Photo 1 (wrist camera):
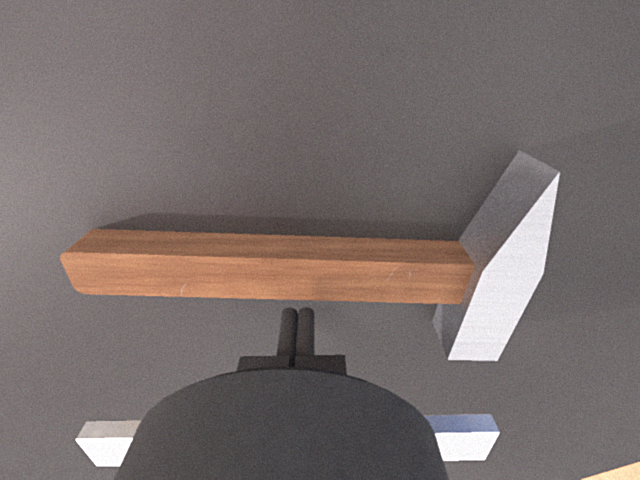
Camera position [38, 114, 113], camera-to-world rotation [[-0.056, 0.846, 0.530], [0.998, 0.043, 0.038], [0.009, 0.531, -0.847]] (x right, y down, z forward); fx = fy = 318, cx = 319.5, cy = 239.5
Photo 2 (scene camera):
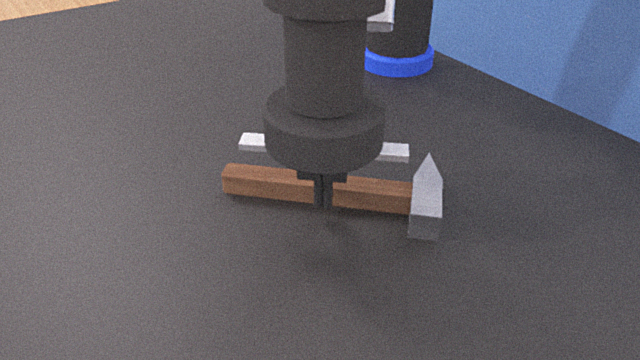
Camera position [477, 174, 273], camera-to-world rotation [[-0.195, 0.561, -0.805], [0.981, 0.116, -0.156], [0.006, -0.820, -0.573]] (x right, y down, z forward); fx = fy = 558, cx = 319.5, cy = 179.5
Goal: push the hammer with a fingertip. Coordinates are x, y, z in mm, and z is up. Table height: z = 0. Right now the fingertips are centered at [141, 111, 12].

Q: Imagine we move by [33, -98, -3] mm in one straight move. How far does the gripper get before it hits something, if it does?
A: All the way
